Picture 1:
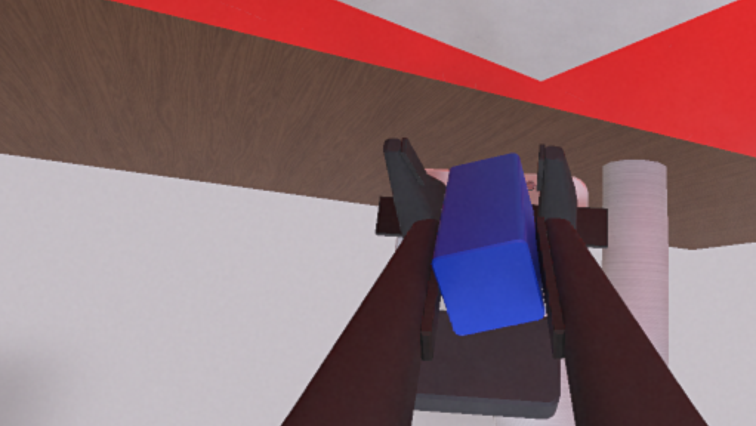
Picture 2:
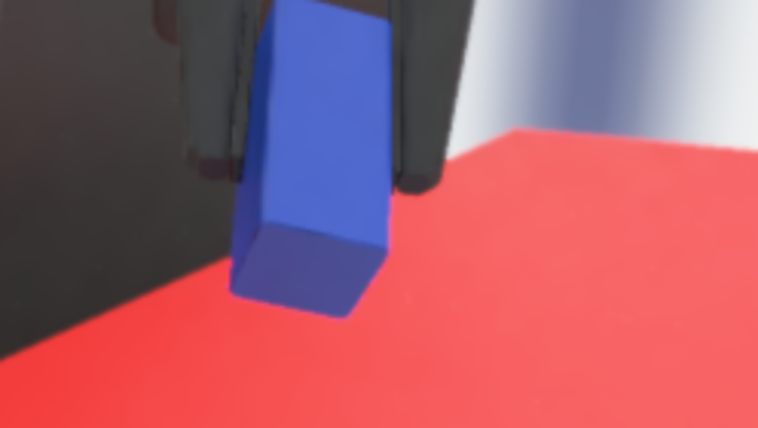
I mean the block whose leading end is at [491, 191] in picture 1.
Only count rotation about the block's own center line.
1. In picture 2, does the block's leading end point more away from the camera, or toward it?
Toward

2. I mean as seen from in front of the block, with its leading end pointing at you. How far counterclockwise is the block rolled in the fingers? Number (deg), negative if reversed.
-14
